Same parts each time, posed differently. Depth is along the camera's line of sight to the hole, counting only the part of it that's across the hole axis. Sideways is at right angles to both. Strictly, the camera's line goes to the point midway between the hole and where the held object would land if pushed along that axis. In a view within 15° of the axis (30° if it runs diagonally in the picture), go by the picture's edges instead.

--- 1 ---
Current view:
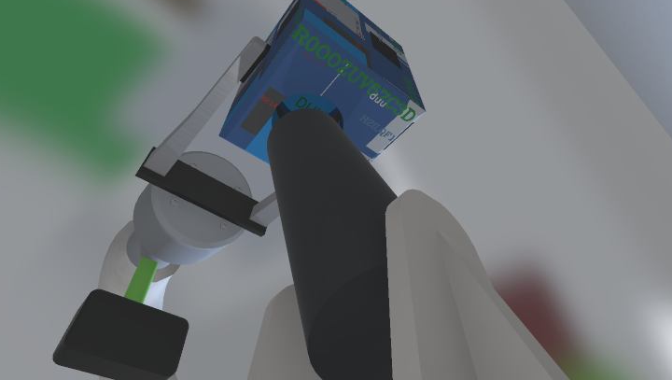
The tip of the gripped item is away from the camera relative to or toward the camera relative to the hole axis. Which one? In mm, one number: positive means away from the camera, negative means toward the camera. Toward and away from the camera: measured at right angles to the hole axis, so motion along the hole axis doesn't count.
0.0
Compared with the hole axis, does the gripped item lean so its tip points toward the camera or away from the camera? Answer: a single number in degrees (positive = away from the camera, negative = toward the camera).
+17
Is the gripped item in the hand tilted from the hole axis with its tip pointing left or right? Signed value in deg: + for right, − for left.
-12
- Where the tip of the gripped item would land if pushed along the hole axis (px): (307, 125)
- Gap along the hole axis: 12.6 mm

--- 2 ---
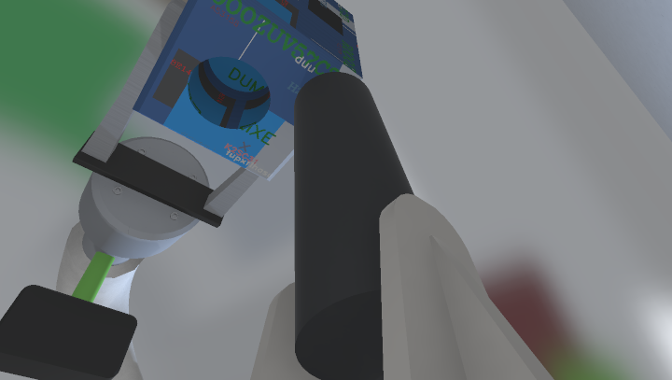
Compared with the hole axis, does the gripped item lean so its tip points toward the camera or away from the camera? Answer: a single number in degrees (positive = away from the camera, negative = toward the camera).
+6
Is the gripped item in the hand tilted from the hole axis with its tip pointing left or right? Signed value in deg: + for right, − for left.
-3
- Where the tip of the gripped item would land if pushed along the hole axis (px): (333, 107)
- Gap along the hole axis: 1.7 mm

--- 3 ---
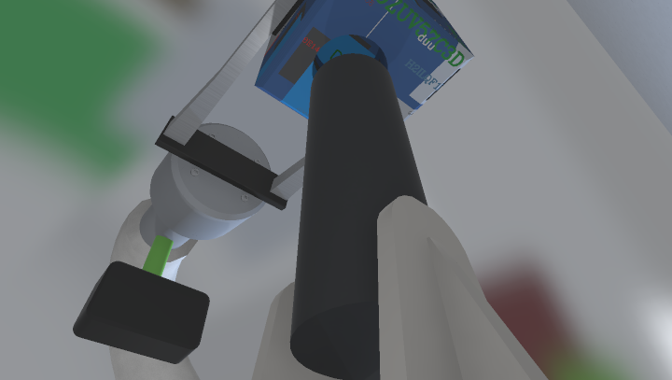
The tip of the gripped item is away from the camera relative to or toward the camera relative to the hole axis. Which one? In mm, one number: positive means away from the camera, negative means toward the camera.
0.0
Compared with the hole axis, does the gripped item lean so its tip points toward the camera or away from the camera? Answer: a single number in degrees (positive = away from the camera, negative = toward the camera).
0
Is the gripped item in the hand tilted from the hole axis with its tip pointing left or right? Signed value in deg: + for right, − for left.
0
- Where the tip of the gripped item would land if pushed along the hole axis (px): (349, 71)
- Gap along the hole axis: 15.0 mm

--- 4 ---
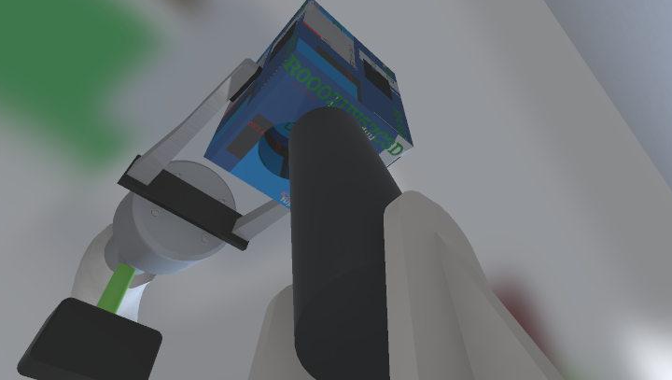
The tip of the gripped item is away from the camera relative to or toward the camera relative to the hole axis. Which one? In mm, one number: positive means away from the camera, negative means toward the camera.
-8.7
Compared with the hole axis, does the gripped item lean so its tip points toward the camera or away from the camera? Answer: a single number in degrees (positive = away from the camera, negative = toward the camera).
+16
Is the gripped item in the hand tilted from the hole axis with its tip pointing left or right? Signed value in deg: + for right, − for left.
-6
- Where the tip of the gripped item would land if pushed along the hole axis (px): (327, 137)
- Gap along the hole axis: 4.0 mm

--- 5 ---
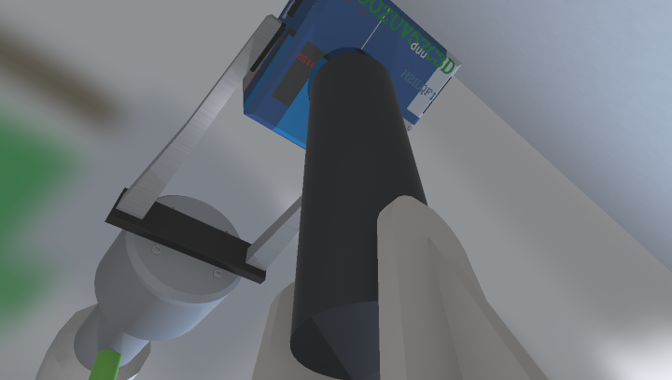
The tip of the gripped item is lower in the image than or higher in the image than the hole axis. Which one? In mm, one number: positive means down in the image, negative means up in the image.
0.0
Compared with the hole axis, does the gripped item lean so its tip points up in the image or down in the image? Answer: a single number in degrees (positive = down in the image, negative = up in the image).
-14
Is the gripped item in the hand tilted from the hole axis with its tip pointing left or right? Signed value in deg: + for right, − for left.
+12
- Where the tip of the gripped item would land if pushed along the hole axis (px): (346, 87)
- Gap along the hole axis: 6.4 mm

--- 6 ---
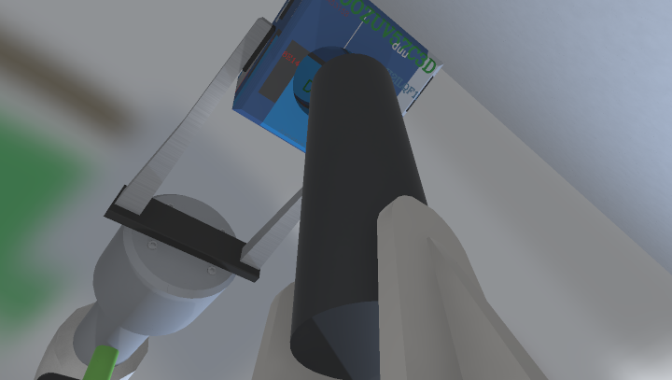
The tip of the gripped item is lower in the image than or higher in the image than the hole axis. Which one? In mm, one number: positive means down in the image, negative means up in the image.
-0.3
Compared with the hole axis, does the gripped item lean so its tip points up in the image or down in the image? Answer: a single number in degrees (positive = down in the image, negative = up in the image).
-16
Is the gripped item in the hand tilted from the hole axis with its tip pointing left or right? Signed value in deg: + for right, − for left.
+10
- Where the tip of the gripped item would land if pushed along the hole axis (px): (342, 84)
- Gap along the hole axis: 13.3 mm

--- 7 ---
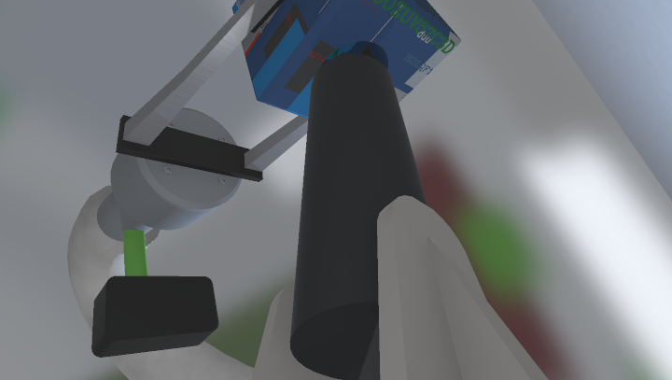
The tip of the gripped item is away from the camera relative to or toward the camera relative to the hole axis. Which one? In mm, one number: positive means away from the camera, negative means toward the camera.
-6.7
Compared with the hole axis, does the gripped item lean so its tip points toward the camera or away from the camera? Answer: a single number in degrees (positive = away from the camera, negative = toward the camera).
+20
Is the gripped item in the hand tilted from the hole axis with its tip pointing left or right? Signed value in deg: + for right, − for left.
+10
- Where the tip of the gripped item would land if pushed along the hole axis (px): (338, 65)
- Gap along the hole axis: 14.0 mm

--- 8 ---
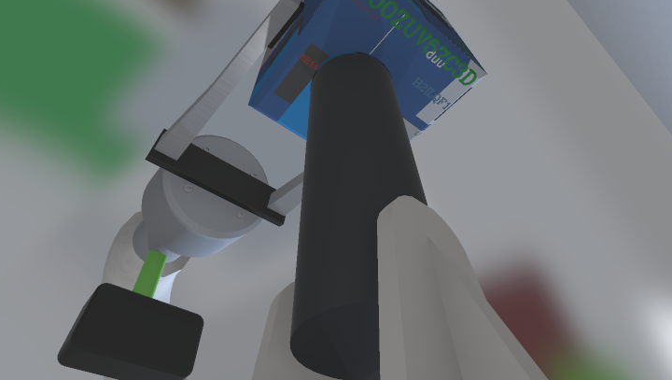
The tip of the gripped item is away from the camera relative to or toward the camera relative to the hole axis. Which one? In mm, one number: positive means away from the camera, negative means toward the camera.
0.0
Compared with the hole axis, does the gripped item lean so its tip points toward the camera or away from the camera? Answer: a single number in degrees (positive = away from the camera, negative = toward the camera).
0
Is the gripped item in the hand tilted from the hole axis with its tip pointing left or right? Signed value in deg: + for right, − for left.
0
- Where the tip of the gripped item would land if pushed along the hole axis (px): (351, 91)
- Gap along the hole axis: 1.1 mm
